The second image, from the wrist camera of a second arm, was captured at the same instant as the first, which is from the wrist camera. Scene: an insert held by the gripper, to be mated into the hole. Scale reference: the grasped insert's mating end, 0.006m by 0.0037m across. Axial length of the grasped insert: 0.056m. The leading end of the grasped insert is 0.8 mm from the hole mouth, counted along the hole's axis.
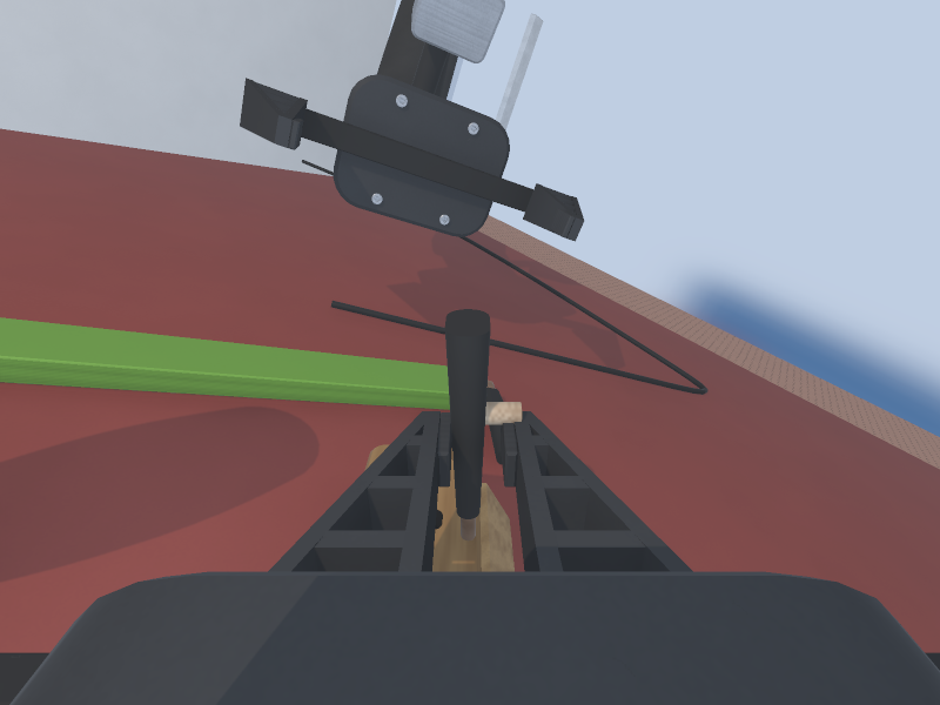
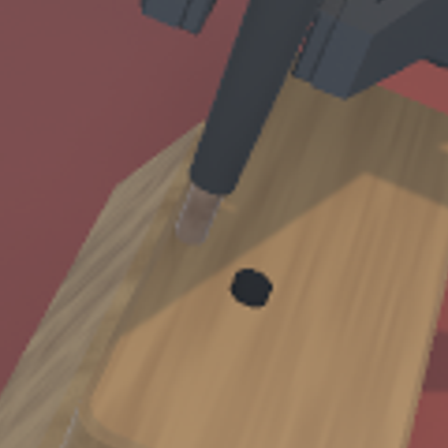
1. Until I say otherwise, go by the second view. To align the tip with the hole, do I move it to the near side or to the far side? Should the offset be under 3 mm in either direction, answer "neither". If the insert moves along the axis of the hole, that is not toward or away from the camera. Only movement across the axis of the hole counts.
Near side
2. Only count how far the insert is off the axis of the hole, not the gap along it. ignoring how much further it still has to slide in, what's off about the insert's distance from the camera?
it's too far
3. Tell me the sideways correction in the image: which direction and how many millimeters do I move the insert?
Right, 9 mm
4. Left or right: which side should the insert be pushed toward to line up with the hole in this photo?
right
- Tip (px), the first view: x=468, y=531
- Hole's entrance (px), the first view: x=433, y=519
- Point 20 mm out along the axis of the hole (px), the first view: x=430, y=457
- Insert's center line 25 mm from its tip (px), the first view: x=468, y=450
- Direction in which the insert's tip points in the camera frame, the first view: [0.00, 0.89, 0.45]
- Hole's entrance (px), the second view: x=251, y=287
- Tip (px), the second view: x=191, y=229
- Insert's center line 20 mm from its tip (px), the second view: x=247, y=92
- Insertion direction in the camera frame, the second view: [-0.33, 0.82, 0.46]
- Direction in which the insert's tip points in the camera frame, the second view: [-0.33, 0.82, 0.46]
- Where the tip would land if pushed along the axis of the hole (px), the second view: x=189, y=234
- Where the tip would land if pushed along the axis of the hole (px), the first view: x=468, y=533
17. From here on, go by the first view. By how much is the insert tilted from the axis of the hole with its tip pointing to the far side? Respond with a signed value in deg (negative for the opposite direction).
0
